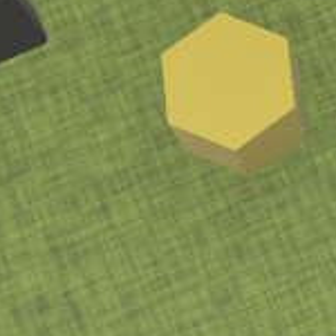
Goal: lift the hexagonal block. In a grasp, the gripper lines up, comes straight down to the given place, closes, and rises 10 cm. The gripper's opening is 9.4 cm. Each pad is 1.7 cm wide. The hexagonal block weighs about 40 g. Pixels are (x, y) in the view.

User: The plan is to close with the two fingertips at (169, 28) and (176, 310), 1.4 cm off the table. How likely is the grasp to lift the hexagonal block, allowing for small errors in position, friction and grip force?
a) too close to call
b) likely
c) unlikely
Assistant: c
